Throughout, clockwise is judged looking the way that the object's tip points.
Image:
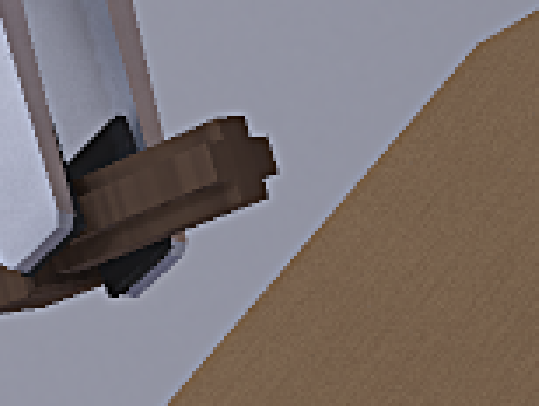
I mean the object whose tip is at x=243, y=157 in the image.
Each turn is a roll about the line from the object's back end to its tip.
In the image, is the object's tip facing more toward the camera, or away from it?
toward

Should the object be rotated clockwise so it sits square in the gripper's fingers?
no

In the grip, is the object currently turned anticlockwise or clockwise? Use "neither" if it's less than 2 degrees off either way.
clockwise
